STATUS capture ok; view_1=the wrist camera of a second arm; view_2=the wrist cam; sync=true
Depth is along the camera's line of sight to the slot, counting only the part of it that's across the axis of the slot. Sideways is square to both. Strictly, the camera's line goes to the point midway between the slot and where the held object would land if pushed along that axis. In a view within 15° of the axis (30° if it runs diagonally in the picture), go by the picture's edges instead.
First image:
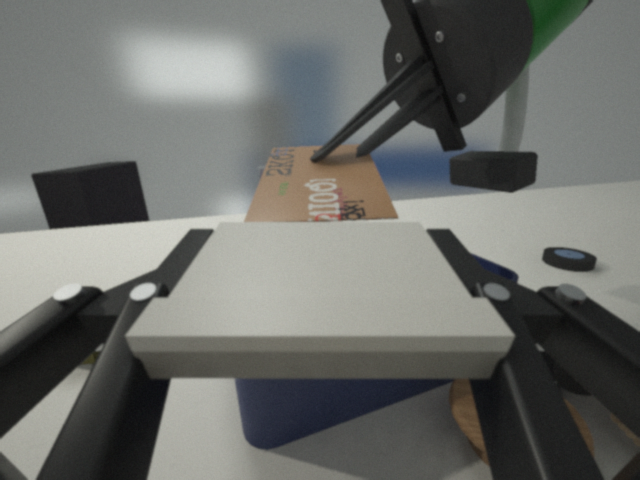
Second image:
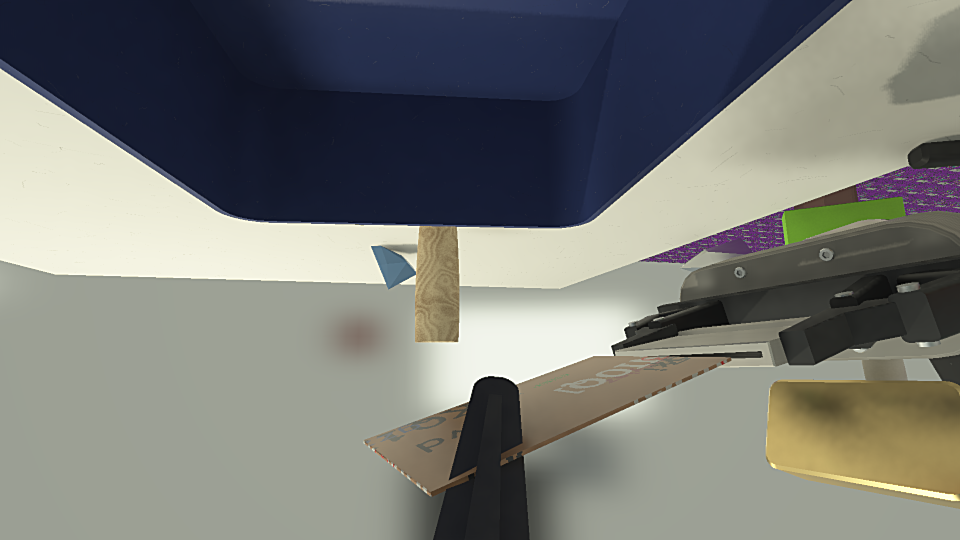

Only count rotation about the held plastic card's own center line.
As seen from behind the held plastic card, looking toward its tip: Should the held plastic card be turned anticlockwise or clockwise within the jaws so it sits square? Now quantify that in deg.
Clockwise, 30°

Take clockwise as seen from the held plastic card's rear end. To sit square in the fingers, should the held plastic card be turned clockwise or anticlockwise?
Clockwise

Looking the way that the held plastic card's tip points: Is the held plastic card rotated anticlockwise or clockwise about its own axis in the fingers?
Anticlockwise

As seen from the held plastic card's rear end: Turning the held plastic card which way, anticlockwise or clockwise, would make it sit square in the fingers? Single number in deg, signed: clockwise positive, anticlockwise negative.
30

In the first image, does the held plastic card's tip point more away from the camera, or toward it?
Toward
